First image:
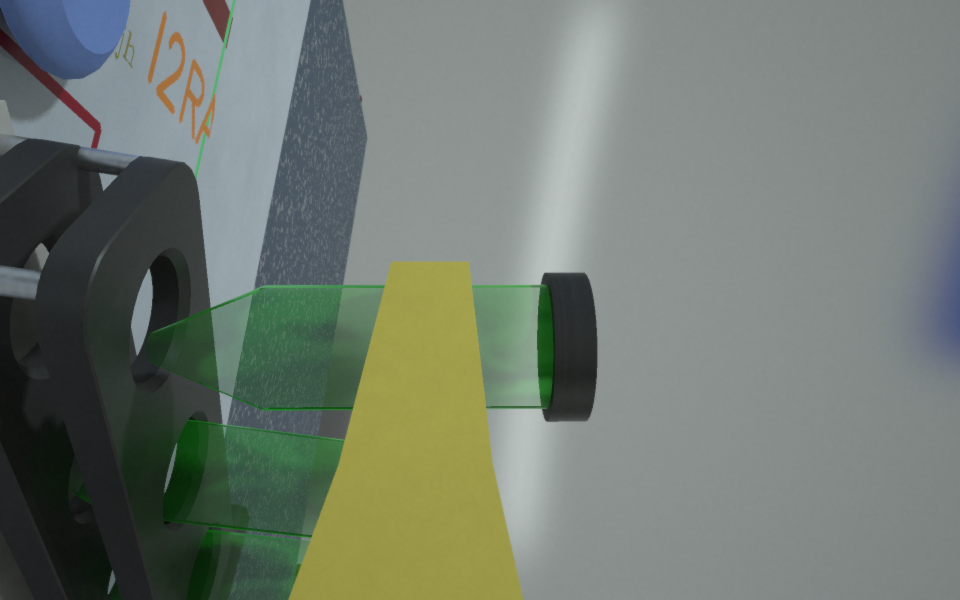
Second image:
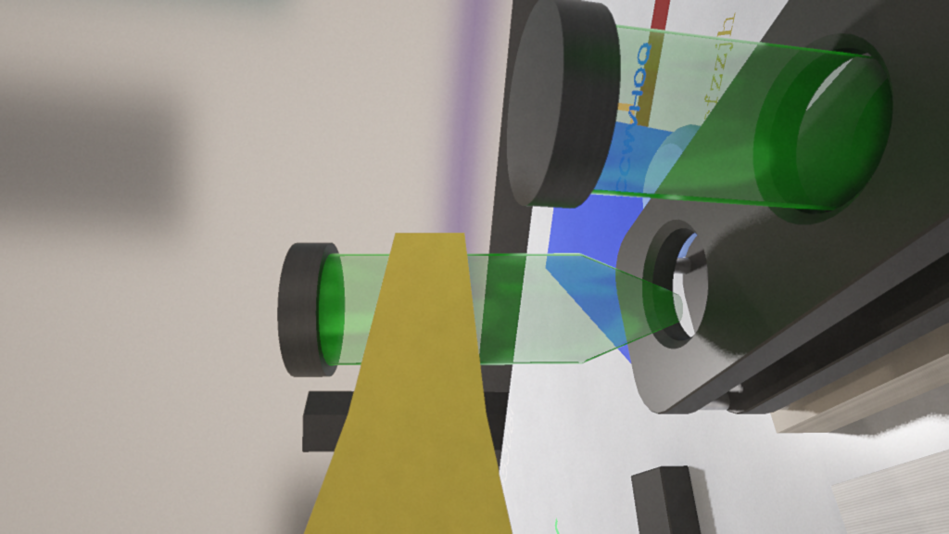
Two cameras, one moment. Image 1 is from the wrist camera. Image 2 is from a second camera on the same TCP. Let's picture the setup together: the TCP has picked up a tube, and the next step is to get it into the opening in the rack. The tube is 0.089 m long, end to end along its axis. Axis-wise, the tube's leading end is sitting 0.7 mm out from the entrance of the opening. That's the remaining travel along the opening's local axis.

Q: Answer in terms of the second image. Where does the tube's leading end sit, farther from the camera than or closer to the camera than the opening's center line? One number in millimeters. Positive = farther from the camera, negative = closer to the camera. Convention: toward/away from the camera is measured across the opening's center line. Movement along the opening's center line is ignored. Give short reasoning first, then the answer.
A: The second image: tip at (678, 308), opening at (671, 283)
The first image: tip at (153, 347), opening at (163, 320)
Let g be the gap along the axis, d the offset away from the second image's camera, and s the offset downward in the second image
s ≈ 5.7 mm
In the second image it looks -1.7 mm out along the axis: 0.88 g + 0.48 d - 0.01 s = -1.7
In the first image it looks 5.9 mm across the axis (down is positive): -0.97 d + 0.25 s = 5.9
Solving: g = 0.6 mm, d = -4.6 mm
=> -4.6
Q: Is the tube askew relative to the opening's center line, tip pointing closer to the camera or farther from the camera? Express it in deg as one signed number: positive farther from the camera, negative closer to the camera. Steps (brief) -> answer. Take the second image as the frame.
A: If it were straight, the tube would be seen about 61° from end-on
It's seen about 70° from end-on
Its rear end leans 70 - 61 = 9° farther from the camera, so its tip points closer to the camera
=> -9
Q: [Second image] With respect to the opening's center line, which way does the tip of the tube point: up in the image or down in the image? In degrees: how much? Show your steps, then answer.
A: Tip at (678, 308)
50 mm back along its center line: (466, 308)
If it were straight, that would be at (469, 300)
The difference has a component of 9.0 px down in the image
At about 4.4 px/mm, that's 9.0 / 4.4 = 2.0 mm
Its rear end leans asin(2.0 / 50) = 2° that way, so its tip points up in the image
=> 2 deg up
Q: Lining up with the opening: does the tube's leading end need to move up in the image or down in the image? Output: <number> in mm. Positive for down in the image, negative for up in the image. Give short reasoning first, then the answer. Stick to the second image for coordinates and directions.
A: Tip at (678, 308), opening at (671, 283)
Gap along the axis ≈ 0.7 mm
Pushed straight in, it lands at (680, 308)
Its miss has a component of 23.8 px down in the image
Scale that way ≈ 4.17 px/mm
Offset = 23.8 / 4.17 = 5.7 mm
=> -5.7
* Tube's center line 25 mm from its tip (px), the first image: (275, 347)
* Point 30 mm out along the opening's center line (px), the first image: (304, 340)
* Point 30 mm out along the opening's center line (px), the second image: (553, 279)
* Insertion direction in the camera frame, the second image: [0.98, 0.04, 0.18]
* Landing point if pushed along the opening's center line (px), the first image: (150, 347)
